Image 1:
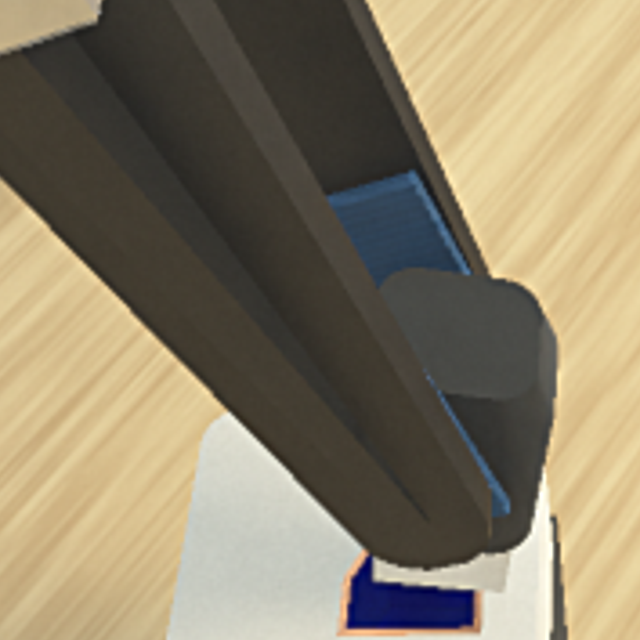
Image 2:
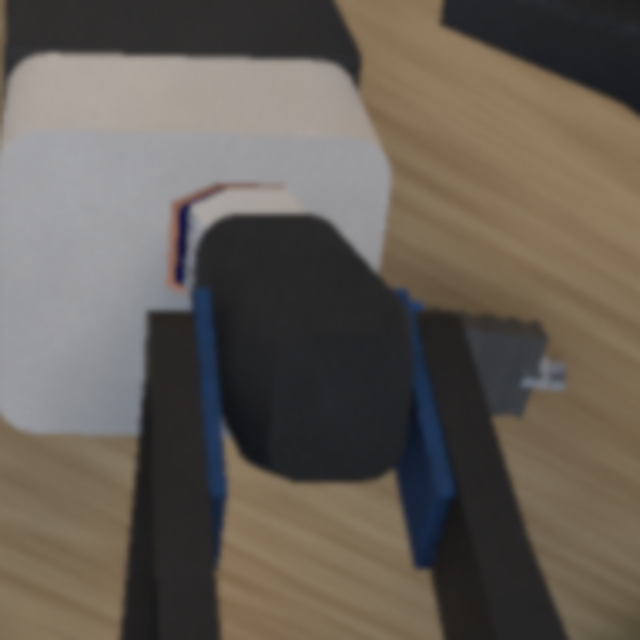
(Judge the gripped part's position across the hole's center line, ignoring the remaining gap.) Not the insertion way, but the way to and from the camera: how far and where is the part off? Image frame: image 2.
5.0 mm too close to the camera
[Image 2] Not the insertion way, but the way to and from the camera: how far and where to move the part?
5.0 mm farther from the camera
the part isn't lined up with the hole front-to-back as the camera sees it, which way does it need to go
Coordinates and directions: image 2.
back, away from the camera
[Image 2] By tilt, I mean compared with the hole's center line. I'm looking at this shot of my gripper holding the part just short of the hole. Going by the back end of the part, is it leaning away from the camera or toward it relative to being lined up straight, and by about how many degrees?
Toward the camera, 8°
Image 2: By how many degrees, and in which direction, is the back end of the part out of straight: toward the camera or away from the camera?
8°, toward the camera
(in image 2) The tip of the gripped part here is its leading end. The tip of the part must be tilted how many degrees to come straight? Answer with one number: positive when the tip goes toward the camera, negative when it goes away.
+8°
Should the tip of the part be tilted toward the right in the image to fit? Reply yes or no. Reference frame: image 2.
yes
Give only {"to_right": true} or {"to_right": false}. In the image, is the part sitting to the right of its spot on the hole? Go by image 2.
{"to_right": true}
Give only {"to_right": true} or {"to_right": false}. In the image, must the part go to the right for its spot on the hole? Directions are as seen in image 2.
{"to_right": false}
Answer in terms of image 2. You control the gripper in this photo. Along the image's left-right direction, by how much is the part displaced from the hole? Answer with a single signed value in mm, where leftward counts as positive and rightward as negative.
-1.1 mm
